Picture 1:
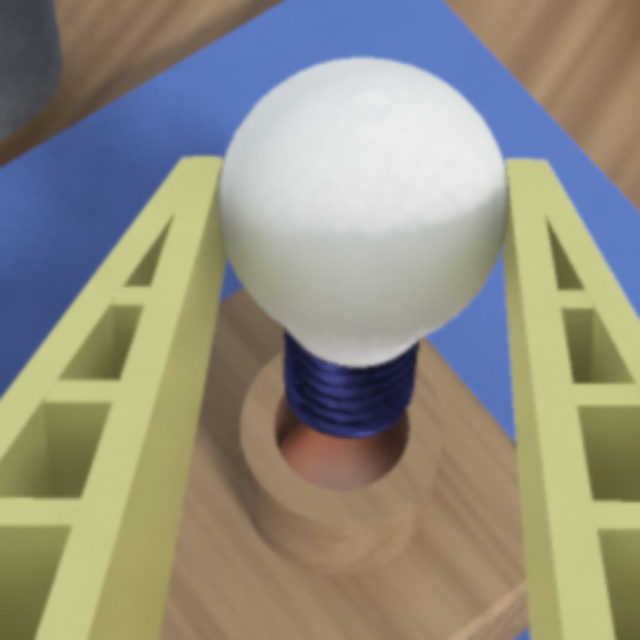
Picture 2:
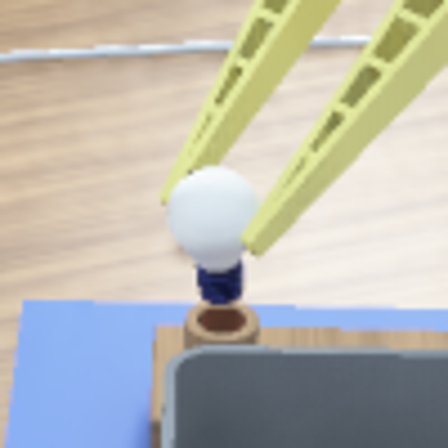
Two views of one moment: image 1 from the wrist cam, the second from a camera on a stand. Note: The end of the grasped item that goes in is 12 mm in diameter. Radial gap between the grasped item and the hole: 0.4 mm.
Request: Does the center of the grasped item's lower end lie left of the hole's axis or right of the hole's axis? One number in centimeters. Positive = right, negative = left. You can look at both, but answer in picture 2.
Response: -0.03
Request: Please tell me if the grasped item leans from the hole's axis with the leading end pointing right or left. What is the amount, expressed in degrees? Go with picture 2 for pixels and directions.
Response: 6° right
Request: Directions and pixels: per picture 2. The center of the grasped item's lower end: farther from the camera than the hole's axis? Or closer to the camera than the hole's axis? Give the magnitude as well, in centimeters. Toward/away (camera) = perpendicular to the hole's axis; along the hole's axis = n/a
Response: 0.00 cm
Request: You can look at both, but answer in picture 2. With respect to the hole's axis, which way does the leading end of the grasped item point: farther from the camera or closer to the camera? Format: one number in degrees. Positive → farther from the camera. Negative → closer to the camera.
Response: 8
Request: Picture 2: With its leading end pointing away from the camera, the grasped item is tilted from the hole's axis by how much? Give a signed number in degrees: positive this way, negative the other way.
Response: 8
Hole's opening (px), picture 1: (341, 425)
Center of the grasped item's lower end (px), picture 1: (348, 385)
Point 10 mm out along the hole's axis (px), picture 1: (345, 382)
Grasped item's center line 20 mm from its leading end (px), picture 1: (359, 249)
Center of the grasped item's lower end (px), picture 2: (222, 290)
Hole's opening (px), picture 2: (222, 319)
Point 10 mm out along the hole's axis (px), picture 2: (223, 288)
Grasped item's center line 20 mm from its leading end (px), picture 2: (215, 231)
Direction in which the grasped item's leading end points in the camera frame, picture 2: [0.23, 0.71, 0.66]
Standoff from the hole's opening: 0.91 cm
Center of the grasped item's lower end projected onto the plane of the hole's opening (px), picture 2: (220, 319)
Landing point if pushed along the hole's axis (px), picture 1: (344, 424)
